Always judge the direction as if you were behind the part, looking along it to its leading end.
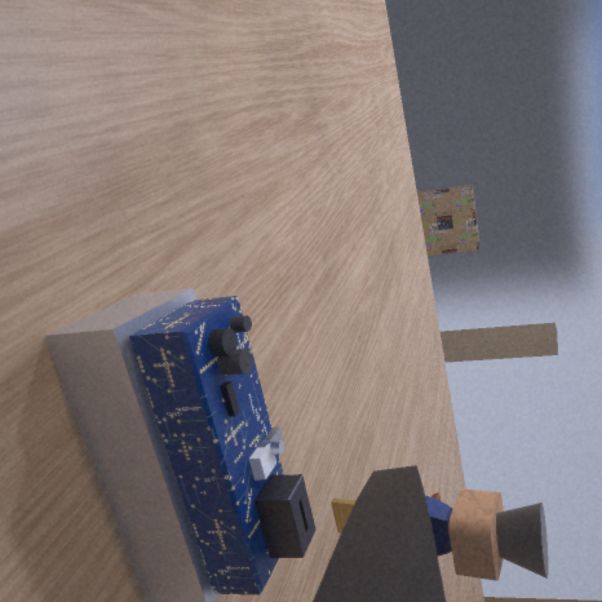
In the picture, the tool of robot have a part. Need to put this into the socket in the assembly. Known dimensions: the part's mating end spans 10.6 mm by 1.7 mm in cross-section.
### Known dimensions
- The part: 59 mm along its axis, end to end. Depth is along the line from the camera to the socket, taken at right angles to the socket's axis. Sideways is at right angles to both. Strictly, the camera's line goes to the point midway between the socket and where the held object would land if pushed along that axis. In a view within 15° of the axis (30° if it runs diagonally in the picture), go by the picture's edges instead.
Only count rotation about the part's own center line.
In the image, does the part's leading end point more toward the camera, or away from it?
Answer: Away
